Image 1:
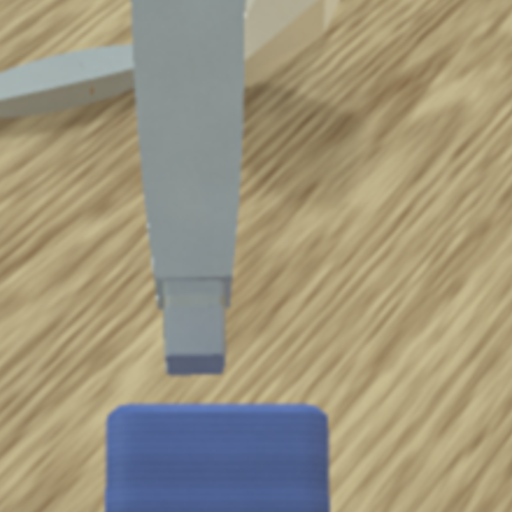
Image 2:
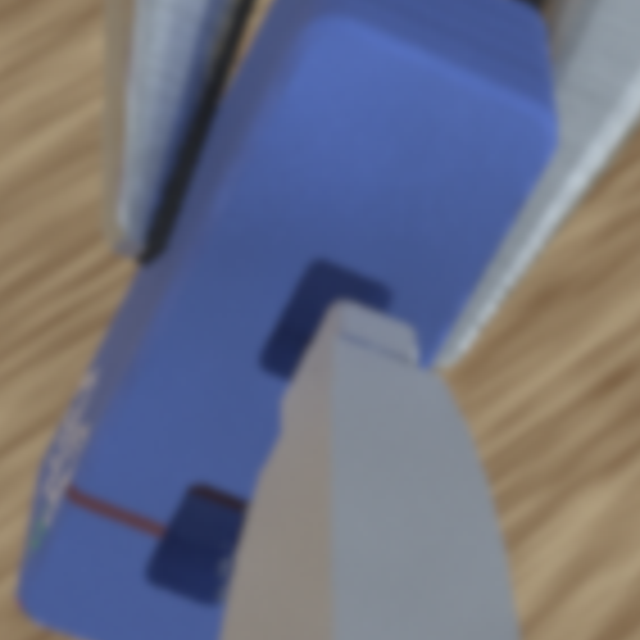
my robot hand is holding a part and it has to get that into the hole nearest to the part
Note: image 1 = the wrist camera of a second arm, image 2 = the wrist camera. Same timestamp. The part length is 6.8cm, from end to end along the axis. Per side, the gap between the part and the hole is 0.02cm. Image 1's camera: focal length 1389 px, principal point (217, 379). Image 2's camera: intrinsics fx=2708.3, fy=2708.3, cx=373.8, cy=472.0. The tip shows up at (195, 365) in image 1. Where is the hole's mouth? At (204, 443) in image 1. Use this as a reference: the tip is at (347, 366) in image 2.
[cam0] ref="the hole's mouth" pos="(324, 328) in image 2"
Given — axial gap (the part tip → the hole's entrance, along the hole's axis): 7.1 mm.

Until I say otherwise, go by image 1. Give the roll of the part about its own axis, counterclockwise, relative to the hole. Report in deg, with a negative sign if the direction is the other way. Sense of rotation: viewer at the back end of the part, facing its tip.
1
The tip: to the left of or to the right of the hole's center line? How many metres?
0.0008 m left
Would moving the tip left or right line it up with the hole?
Right
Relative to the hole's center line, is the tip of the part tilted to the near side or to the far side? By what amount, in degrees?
0°
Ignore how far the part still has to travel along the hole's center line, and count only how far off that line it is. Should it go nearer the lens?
No
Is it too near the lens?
Yes
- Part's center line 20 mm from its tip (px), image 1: (190, 162)
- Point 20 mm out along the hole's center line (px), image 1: (204, 238)
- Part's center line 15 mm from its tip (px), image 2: (351, 501)
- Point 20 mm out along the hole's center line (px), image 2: (319, 499)
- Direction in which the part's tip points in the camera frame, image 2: [-0.02, -0.56, 0.83]
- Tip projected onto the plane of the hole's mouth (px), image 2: (348, 310)
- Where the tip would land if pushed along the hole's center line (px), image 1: (195, 440)
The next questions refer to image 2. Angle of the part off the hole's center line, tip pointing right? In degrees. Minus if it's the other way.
-1
